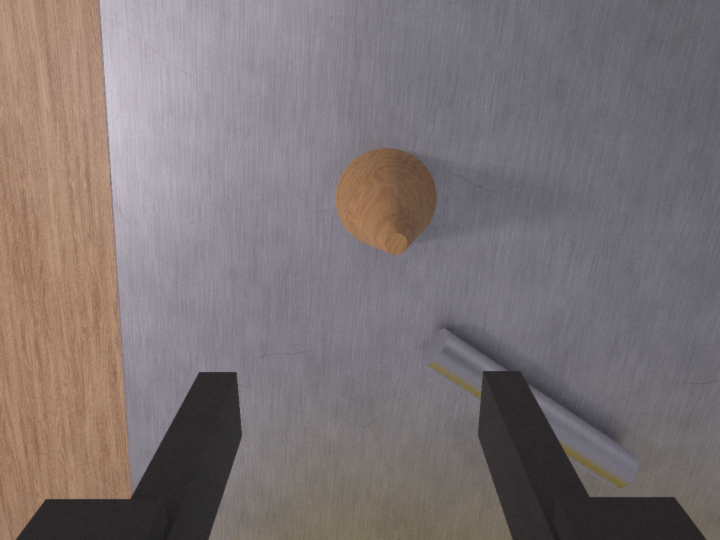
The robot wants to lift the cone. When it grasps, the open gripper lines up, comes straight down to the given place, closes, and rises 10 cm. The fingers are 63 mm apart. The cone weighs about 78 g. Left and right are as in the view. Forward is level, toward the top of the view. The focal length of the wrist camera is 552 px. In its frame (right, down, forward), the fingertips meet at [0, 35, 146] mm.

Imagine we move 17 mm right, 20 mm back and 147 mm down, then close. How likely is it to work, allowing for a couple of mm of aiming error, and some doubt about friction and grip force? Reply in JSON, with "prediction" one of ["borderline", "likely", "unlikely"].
{"prediction": "unlikely"}

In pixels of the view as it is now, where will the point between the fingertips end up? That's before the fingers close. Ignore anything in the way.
[392, 280]

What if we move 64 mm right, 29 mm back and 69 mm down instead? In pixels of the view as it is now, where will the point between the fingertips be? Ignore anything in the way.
[520, 368]

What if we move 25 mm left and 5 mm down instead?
[266, 390]

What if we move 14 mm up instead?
[360, 432]

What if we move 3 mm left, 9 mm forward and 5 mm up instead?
[347, 381]

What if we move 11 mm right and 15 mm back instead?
[400, 447]

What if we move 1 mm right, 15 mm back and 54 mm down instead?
[361, 356]

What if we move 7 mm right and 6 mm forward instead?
[386, 380]

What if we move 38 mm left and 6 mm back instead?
[218, 420]
